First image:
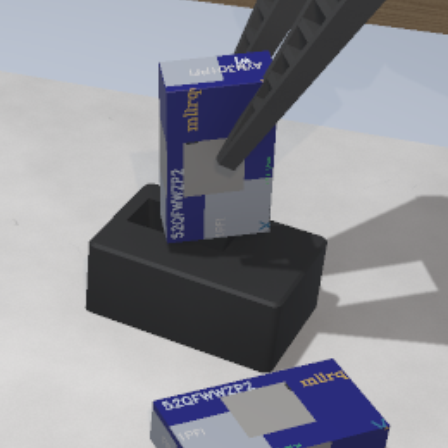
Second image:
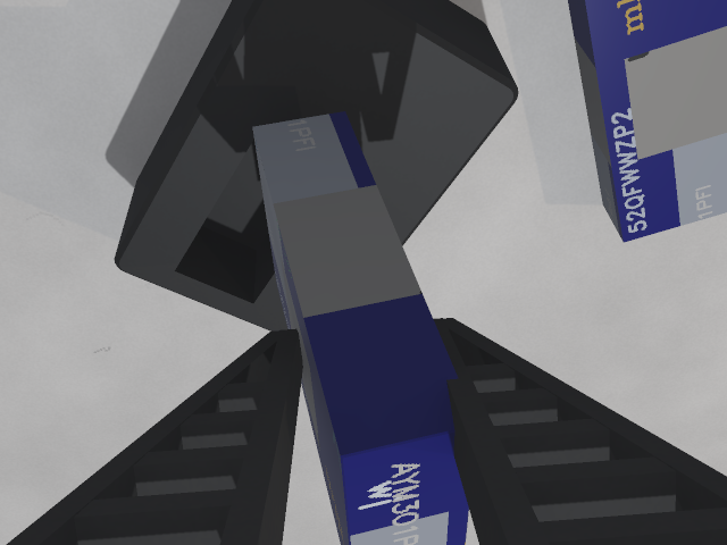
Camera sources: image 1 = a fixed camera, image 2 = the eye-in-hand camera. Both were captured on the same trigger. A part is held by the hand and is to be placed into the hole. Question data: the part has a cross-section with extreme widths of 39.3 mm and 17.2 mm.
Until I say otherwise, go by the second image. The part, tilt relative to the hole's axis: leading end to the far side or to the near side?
Near side

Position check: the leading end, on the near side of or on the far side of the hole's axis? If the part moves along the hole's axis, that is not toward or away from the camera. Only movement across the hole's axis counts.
Near side

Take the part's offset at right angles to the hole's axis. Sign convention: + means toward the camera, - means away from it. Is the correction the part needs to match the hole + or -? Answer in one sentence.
The correction is -.

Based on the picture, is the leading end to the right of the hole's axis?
Yes

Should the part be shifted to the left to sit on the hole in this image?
Yes

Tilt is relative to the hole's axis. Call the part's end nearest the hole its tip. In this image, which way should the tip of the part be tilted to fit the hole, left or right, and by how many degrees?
Right, 10 degrees

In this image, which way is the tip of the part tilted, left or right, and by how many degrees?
Left, 10 degrees

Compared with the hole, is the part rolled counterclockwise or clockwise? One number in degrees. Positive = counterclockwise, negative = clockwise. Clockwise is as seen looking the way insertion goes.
35

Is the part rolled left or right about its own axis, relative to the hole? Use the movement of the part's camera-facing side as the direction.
Left
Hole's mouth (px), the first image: x=184, y=224
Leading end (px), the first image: x=214, y=222
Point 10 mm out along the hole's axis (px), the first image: x=186, y=202
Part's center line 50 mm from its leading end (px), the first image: x=217, y=121
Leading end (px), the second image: x=307, y=202
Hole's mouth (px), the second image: x=257, y=221
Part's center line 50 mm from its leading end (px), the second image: x=369, y=397
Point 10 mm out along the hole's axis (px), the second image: x=256, y=248
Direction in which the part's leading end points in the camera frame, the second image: [-0.24, -0.67, 0.70]
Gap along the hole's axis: 8 mm
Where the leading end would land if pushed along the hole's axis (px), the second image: x=307, y=181
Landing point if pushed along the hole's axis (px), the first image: x=212, y=239

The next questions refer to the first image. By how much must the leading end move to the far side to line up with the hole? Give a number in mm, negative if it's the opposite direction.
9

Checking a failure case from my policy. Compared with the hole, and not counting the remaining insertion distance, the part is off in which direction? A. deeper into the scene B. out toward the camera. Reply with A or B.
B

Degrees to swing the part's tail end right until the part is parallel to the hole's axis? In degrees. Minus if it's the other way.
4

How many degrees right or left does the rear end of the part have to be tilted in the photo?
4° right.
